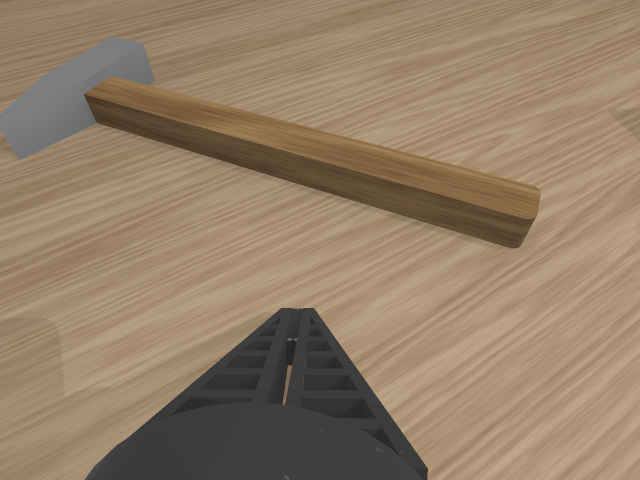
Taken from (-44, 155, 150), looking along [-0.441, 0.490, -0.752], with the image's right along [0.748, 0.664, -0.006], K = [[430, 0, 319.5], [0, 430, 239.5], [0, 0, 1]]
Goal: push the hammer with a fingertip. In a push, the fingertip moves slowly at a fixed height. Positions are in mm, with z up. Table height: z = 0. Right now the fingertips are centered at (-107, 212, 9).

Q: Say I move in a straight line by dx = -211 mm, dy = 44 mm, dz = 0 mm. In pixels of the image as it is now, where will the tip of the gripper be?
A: (106, 85)

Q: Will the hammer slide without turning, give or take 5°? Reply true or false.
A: false
